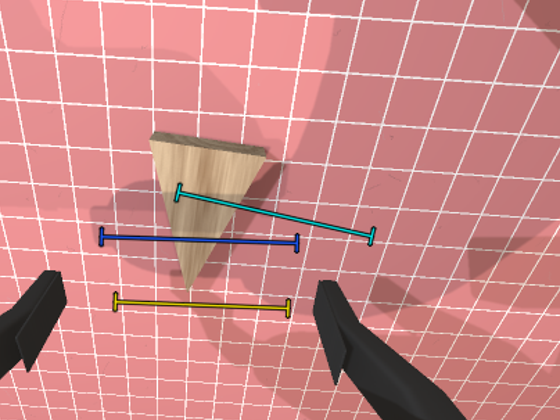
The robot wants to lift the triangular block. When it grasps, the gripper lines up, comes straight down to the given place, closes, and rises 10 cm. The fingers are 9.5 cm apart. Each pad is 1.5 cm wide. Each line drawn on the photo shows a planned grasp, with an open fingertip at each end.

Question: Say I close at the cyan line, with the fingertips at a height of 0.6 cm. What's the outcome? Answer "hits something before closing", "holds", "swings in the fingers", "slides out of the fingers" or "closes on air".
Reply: hits something before closing
